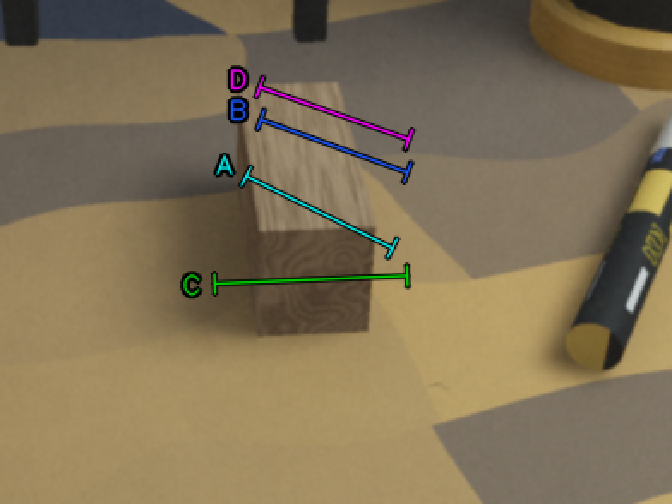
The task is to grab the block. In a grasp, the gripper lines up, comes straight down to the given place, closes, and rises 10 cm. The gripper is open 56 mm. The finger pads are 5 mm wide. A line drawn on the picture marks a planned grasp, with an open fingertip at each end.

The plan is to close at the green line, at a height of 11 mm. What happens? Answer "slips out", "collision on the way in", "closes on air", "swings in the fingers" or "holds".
holds
